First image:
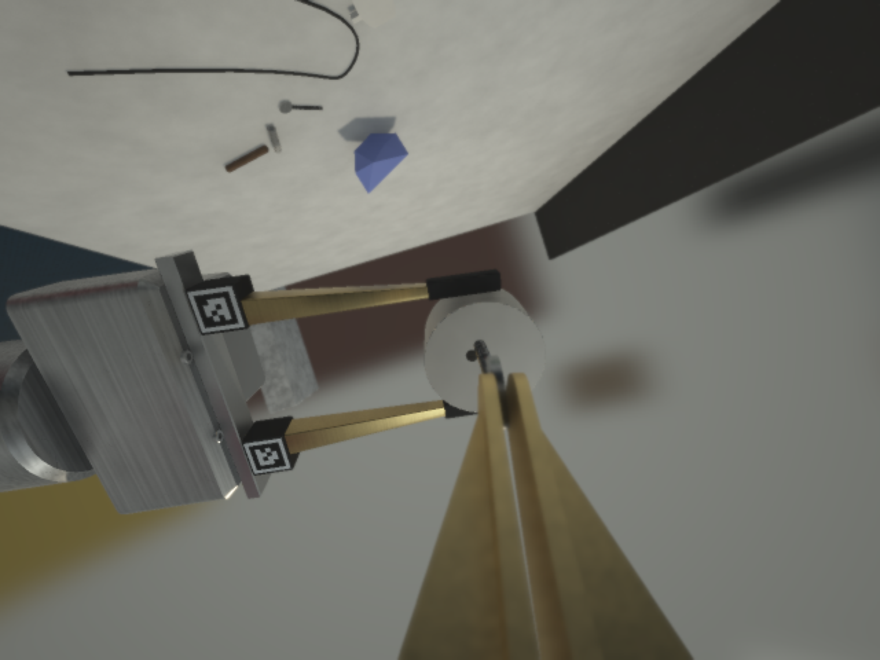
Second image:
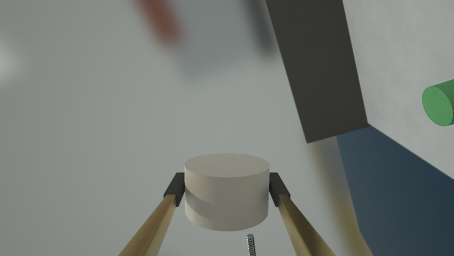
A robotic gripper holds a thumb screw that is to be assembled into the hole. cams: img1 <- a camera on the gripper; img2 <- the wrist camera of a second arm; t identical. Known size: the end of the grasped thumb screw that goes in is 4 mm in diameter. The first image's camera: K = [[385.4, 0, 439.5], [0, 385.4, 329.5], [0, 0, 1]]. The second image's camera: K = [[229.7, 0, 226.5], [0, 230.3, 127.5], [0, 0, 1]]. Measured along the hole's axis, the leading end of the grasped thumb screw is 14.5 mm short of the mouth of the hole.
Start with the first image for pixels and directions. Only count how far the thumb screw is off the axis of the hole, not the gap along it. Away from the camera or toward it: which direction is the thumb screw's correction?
Away from the camera.
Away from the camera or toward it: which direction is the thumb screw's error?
Toward the camera.
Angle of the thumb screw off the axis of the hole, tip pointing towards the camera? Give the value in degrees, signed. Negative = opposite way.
-7
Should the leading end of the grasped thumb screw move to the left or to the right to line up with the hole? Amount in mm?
left, 3.4 mm
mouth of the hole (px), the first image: [472, 355]
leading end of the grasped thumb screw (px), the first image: [479, 345]
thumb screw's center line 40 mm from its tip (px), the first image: [498, 394]
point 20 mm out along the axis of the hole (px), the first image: [478, 381]
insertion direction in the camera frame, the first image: [-0.03, -0.36, 0.93]
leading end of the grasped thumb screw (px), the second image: [250, 235]
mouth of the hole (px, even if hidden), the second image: [231, 212]
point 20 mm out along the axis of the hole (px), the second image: [231, 246]
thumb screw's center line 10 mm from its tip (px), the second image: [252, 252]
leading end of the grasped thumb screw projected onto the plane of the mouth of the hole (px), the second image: [250, 210]
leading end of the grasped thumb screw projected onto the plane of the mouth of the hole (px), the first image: [474, 329]
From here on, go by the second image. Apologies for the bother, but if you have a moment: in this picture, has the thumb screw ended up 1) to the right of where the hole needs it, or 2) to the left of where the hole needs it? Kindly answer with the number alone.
1
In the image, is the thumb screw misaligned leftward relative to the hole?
No
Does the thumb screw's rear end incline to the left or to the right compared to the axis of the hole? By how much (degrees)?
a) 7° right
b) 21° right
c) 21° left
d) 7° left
a
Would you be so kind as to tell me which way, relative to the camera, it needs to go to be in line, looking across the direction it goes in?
Toward the camera
